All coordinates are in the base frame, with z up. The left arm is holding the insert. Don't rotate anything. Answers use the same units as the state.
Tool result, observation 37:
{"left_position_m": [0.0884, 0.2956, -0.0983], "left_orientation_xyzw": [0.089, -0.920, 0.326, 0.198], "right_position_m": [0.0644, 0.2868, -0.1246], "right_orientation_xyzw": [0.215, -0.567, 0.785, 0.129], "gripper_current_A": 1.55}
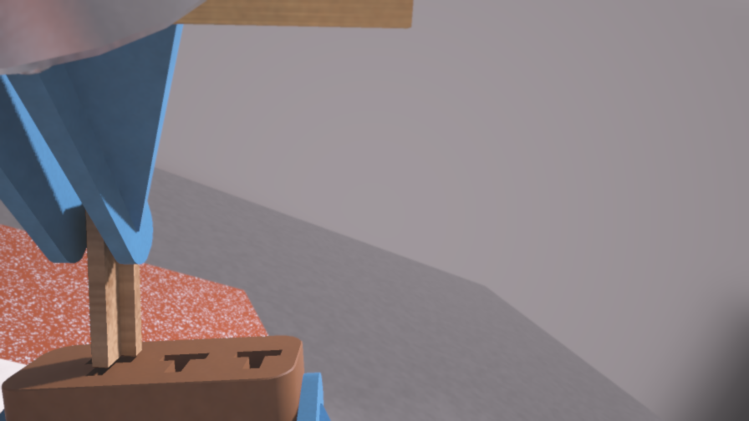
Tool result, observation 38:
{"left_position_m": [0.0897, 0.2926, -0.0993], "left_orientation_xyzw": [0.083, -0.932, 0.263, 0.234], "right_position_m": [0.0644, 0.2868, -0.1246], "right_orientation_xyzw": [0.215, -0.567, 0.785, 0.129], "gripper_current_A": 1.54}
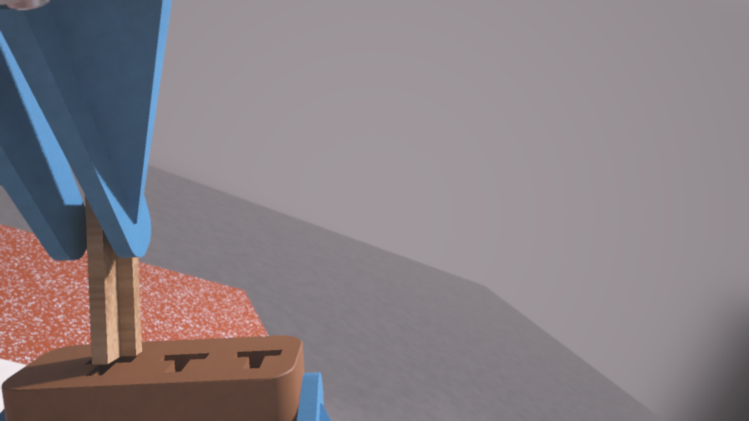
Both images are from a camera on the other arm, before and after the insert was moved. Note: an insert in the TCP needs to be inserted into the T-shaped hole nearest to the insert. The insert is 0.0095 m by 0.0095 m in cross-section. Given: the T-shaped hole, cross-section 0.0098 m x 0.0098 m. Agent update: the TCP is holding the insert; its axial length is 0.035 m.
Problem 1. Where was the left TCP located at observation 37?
[0.0884, 0.2956, -0.0983]
